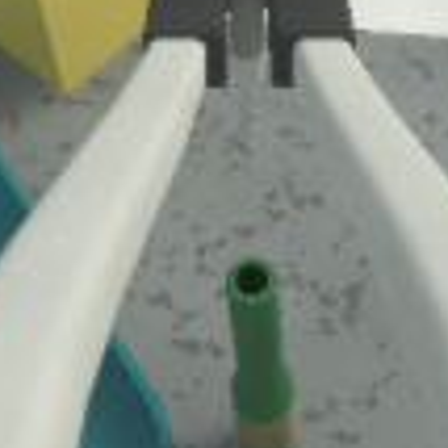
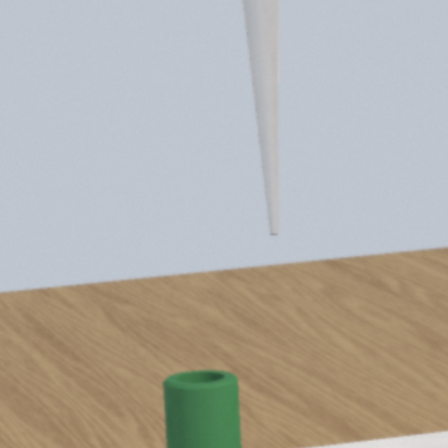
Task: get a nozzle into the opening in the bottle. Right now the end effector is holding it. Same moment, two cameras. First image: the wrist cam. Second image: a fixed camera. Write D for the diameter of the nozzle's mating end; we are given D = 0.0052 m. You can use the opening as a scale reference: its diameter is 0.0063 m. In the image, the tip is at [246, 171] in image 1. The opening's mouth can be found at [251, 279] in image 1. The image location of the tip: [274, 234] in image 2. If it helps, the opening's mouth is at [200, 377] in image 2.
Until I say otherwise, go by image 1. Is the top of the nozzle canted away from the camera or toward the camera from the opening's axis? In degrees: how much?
3° toward

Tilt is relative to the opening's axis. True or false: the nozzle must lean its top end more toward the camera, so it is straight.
False

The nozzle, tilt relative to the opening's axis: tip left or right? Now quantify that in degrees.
3° left

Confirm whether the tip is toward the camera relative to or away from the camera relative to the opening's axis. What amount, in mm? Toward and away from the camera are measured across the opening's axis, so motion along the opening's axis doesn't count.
11.6 mm away

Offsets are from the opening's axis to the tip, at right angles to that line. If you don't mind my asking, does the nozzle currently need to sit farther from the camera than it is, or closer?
closer
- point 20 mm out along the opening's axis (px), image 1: [245, 220]
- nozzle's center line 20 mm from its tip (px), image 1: [246, 106]
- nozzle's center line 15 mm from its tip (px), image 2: [267, 120]
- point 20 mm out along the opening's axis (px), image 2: [192, 224]
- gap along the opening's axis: 17.4 mm
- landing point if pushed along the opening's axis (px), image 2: [280, 365]
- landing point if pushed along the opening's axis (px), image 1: [251, 223]
